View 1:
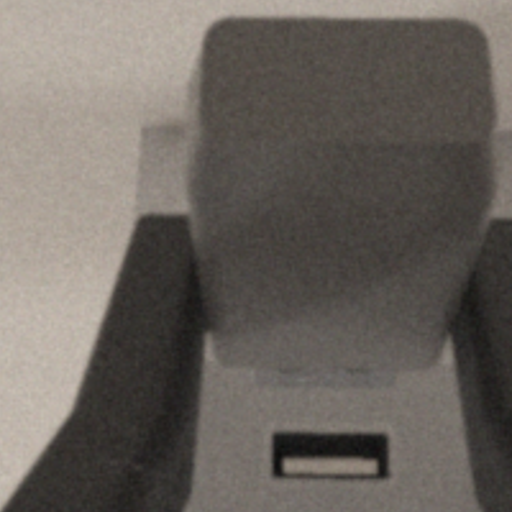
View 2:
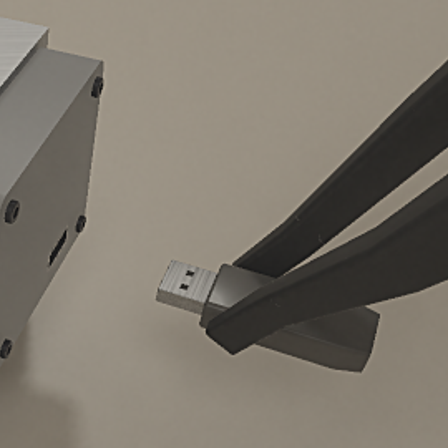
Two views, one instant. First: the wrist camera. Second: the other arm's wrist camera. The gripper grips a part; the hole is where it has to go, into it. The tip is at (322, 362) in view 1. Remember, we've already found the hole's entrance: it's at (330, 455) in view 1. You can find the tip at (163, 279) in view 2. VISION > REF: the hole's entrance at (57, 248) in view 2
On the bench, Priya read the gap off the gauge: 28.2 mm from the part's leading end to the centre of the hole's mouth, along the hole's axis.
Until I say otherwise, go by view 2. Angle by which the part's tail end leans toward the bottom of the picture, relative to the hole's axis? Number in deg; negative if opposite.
0

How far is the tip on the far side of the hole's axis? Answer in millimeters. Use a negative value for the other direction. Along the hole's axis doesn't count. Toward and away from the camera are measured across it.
+2.1

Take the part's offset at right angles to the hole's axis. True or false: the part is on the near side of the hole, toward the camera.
False
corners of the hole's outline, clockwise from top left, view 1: (271, 431), (388, 433), (389, 480), (270, 478)
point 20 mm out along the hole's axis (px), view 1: (336, 404)
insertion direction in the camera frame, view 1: [0.01, 0.53, 0.85]
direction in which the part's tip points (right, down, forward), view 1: [0.01, 0.54, 0.84]
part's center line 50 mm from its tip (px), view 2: (370, 343)
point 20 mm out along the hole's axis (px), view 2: (131, 270)
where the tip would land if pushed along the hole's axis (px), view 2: (59, 248)
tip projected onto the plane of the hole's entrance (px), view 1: (315, 441)
